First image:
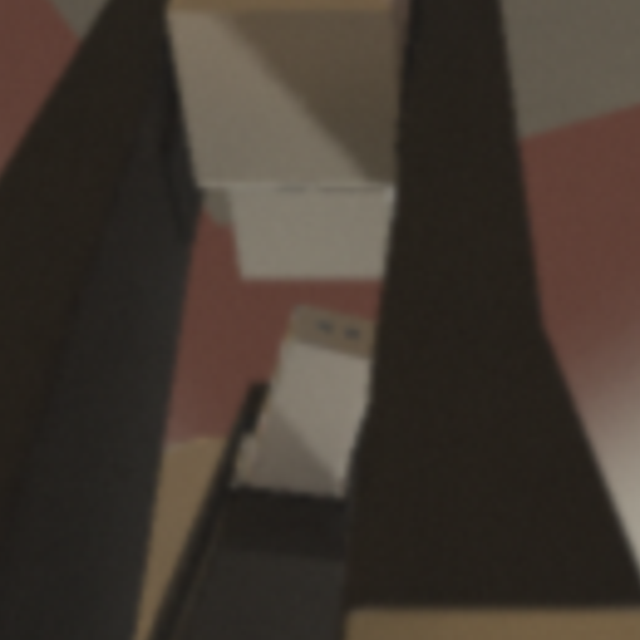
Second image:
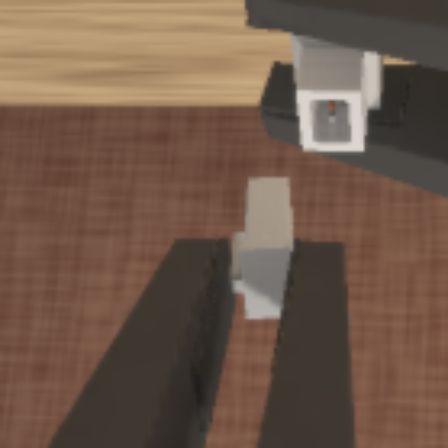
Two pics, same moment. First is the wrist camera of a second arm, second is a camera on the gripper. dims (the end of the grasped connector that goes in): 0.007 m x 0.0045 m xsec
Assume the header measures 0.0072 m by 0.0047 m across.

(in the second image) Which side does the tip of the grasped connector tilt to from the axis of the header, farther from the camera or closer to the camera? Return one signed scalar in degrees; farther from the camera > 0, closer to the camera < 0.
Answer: +19.4
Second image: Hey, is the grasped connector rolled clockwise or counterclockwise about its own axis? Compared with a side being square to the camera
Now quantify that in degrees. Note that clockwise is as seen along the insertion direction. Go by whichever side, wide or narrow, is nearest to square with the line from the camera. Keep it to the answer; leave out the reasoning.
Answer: 6.1° counterclockwise
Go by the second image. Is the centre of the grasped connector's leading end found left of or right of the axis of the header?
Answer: left
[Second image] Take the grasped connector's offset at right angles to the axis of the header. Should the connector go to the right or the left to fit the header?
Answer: It should go to the right.
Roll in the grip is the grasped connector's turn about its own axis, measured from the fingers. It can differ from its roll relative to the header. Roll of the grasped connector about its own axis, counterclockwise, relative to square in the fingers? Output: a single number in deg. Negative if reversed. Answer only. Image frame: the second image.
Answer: +1.0
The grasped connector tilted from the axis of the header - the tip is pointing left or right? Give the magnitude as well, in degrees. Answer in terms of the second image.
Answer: 3.6° left
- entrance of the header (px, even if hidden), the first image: [324, 239]
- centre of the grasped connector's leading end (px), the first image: [338, 329]
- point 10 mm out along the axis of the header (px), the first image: [337, 346]
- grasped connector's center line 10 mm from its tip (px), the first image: [306, 429]
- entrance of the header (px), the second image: [330, 122]
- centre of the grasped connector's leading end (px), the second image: [270, 203]
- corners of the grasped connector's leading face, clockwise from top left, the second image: [247, 177], [288, 175], [292, 229], [253, 231]
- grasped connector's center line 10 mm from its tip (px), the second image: [268, 251]
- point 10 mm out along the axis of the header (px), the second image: [324, 184]
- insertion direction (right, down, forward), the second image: [0.03, -0.80, 0.61]
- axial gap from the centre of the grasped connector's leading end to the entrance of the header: 14 mm
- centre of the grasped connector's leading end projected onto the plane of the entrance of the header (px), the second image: [282, 115]
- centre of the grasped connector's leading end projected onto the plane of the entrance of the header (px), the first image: [320, 185]
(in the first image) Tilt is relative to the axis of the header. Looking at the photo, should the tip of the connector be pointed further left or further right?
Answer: It should be pointed further left.
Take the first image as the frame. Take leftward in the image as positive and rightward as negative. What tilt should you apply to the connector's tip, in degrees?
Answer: 19.4°
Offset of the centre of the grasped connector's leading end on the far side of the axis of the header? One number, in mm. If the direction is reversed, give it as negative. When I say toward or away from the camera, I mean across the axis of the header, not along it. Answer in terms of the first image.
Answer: +6
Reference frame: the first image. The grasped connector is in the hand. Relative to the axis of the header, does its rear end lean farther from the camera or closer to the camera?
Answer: closer
